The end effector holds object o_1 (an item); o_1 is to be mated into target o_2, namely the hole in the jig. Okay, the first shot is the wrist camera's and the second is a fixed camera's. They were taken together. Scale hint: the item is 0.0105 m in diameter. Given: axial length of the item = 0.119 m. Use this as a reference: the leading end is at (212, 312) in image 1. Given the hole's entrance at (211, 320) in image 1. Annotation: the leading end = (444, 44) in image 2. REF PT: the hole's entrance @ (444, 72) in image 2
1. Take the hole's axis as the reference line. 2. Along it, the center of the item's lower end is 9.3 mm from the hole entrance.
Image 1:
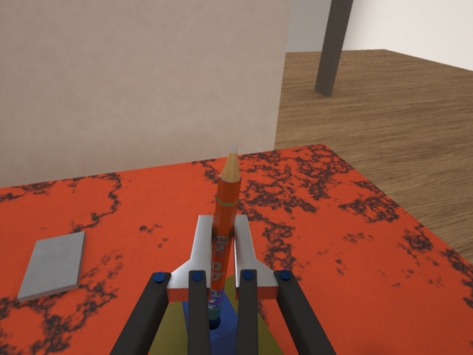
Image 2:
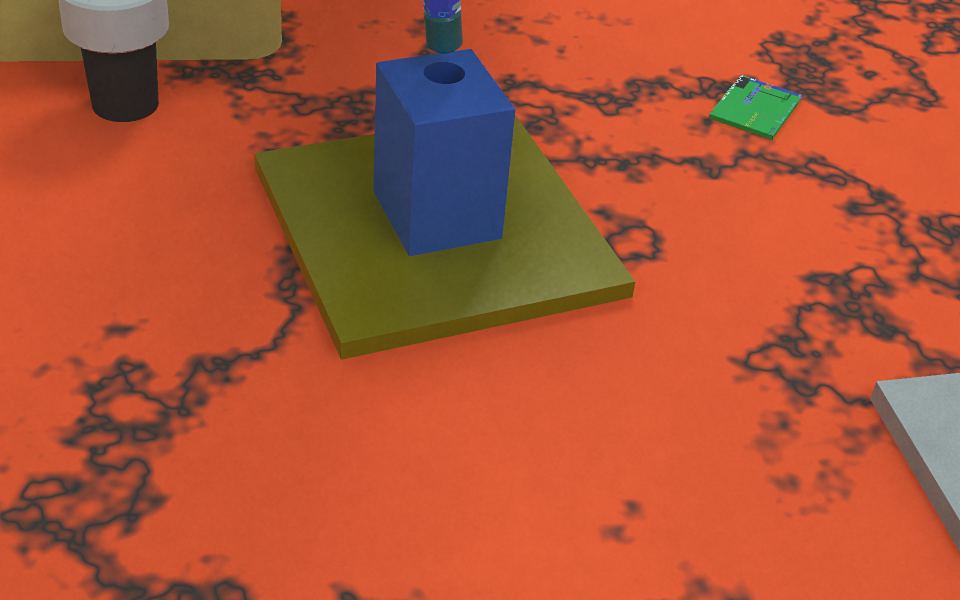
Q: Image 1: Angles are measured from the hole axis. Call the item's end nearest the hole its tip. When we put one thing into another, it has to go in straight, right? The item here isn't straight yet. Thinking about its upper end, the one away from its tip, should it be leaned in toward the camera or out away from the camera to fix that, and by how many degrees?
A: In toward the camera, 4 degrees.
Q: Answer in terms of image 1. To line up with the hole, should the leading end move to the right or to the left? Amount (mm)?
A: Left, 0.4 mm
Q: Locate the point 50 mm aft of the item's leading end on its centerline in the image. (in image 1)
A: (219, 258)
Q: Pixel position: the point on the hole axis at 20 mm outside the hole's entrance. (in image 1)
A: (211, 304)
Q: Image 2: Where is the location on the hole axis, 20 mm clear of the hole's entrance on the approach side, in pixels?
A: (448, 11)
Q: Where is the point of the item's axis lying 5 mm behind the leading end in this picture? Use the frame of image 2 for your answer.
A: (443, 29)
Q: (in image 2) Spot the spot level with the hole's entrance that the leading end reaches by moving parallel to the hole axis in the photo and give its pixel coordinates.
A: (443, 73)
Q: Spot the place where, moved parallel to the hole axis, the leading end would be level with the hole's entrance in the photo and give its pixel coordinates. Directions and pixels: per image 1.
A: (212, 320)
